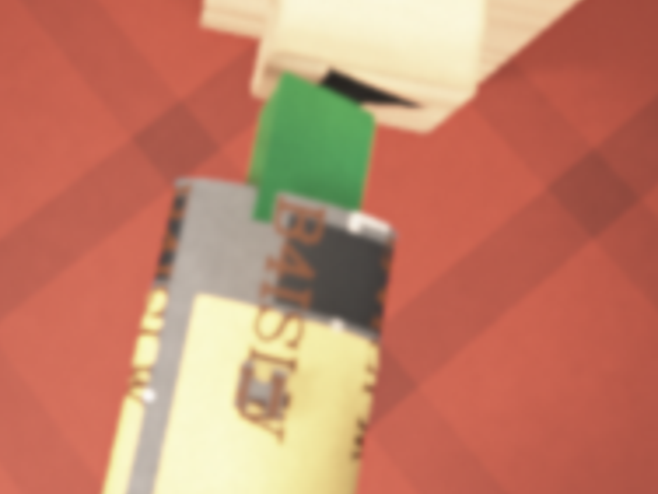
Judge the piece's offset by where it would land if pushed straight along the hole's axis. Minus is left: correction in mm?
4.4 mm
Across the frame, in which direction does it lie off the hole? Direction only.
left
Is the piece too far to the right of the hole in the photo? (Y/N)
N
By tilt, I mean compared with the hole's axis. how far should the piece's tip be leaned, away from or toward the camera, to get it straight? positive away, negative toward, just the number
-3°
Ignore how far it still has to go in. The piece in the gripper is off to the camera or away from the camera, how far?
To the camera, 2.1 mm.
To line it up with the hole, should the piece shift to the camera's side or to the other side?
the other side
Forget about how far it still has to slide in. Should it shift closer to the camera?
No
